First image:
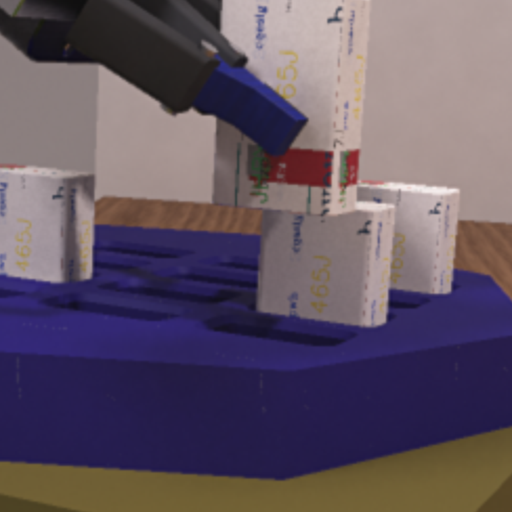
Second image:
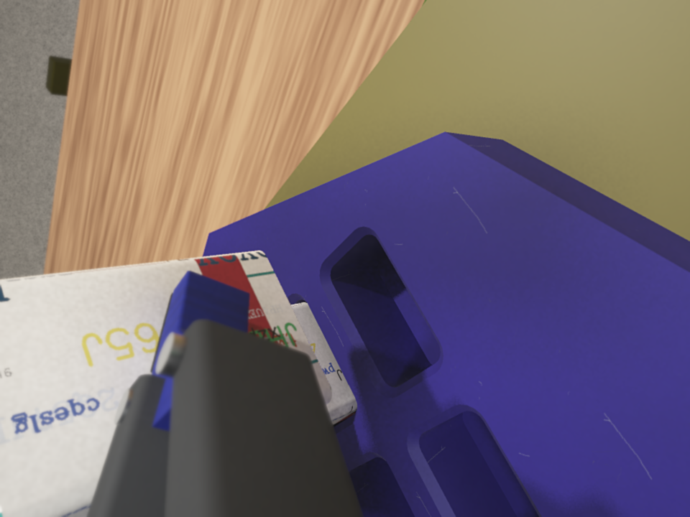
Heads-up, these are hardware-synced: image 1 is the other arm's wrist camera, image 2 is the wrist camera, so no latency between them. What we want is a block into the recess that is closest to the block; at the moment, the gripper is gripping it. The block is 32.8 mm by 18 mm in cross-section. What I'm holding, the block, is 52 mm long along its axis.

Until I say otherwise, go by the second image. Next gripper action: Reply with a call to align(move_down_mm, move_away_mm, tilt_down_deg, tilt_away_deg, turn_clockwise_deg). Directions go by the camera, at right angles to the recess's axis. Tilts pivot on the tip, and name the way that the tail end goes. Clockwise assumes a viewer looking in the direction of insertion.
align(-0.1, 0.0, 0, 0, 0)
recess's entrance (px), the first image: (275, 329)
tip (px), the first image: (283, 207)
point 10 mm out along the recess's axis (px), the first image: (278, 290)
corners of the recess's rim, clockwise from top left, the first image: (196, 326), (230, 314), (353, 332), (325, 346)
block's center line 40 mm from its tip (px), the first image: (293, 43)
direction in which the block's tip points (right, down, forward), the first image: [-0.06, 0.98, 0.20]
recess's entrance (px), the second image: (375, 311)
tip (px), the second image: (274, 338)
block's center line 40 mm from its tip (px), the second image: (57, 397)
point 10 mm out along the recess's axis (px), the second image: (346, 319)
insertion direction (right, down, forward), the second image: [0.69, -0.09, 0.71]
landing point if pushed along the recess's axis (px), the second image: (375, 312)
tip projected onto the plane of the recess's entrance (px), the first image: (275, 329)
